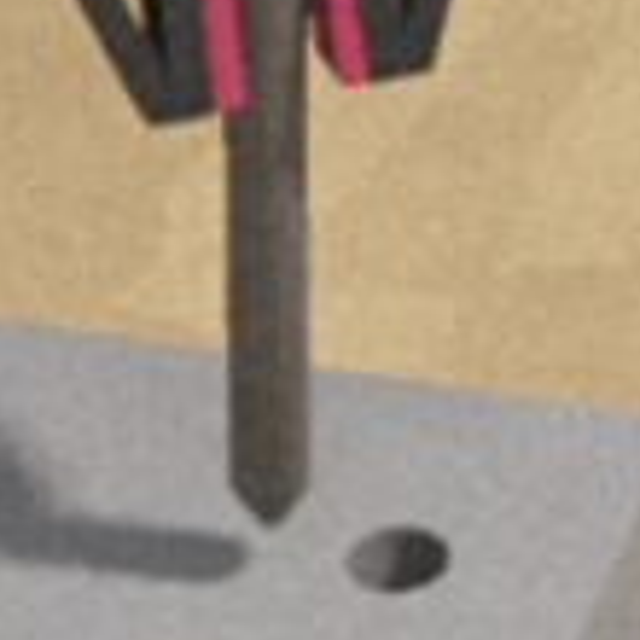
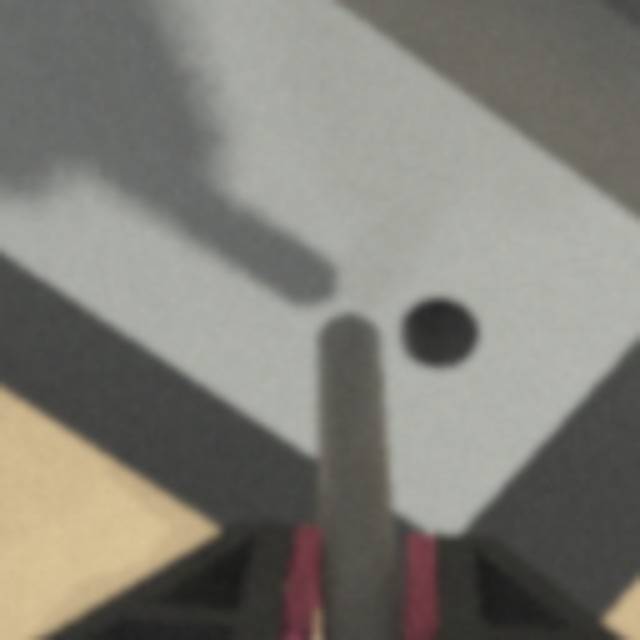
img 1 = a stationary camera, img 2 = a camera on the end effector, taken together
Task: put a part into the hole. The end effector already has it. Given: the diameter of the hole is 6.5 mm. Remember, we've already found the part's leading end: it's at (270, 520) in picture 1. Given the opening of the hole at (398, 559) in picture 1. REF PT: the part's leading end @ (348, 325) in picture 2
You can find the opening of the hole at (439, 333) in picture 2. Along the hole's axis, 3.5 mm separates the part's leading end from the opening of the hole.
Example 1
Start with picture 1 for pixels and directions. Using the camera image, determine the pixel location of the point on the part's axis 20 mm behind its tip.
(267, 252)
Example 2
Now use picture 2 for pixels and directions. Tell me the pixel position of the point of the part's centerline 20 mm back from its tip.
(353, 451)
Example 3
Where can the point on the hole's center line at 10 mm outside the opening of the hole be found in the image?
(438, 395)
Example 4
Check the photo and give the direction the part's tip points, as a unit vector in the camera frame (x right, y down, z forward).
[-0.02, -0.44, 0.90]
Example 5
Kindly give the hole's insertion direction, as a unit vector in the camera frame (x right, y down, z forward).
[0.03, -0.46, 0.89]
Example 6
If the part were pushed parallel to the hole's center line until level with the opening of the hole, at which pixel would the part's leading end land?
(350, 304)
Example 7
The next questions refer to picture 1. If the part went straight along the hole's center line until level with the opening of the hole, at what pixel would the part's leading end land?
(273, 565)
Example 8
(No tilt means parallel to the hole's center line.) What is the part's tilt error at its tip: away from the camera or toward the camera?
The tip is off by 2° toward the camera.
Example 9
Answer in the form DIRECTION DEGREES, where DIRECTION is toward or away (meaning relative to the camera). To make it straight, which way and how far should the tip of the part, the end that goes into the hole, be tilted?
away 2
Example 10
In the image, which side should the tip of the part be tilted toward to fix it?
Right
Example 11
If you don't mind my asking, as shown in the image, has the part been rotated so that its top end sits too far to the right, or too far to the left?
Its top end sits 3° too far to the right.
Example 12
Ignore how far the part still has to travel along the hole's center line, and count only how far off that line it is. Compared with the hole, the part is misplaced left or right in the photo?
Left
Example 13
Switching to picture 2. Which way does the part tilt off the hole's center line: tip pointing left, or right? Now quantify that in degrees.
3 degrees left
